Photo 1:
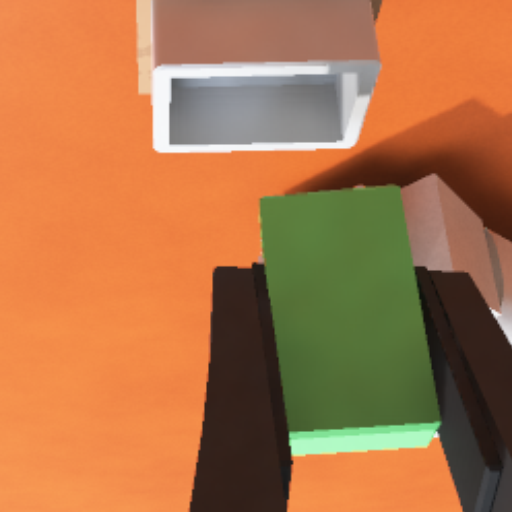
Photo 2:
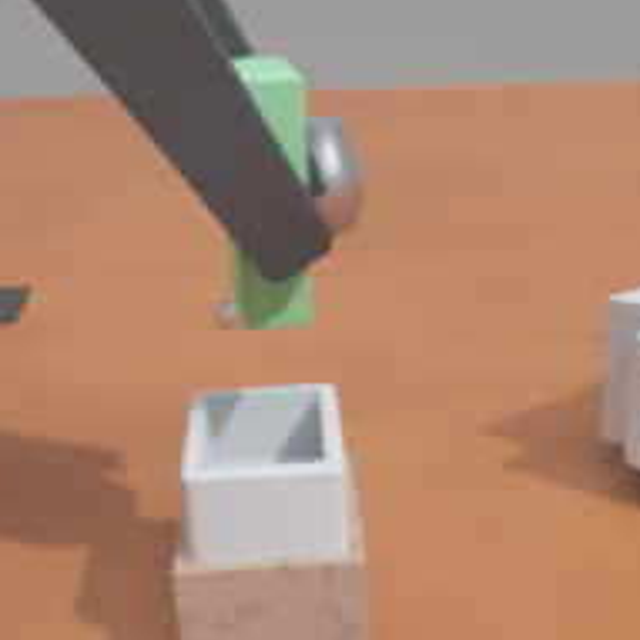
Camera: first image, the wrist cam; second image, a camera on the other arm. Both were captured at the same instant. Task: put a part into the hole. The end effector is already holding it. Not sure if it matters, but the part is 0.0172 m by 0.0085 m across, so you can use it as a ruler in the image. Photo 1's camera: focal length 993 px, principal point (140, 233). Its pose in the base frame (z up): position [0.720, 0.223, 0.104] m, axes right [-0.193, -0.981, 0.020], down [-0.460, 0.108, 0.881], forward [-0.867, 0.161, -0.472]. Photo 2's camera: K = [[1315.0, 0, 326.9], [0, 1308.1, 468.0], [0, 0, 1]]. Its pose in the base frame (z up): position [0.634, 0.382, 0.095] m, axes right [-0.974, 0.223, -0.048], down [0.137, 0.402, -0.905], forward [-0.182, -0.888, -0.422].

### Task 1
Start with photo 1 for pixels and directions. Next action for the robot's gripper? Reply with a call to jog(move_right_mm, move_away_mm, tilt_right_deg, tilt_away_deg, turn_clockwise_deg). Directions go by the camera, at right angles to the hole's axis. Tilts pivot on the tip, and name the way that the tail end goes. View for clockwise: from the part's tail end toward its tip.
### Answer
jog(-7.0, -3.1, -1, -2, 6)

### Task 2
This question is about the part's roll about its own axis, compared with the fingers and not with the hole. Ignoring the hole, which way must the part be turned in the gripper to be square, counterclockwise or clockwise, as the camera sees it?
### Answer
It must be turned clockwise in the gripper.

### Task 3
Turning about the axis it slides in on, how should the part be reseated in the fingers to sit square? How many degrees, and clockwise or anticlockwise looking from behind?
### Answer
6 degrees clockwise
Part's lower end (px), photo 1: (326, 204)
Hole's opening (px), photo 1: (261, 111)
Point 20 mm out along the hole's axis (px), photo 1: (273, 245)
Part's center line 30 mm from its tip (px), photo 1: (358, 436)
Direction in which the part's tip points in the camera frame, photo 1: [-0.04, -0.89, 0.45]
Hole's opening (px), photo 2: (262, 426)
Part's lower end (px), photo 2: (269, 310)
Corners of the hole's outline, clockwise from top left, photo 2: (206, 396), (319, 389), (326, 461), (198, 469)
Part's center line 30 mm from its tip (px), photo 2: (259, 73)
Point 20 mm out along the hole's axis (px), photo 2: (251, 278)
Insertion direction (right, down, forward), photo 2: [0.05, 0.91, 0.42]
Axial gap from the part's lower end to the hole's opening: 13.3 mm
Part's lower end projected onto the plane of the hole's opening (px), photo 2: (276, 404)
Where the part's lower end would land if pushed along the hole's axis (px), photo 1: (315, 117)
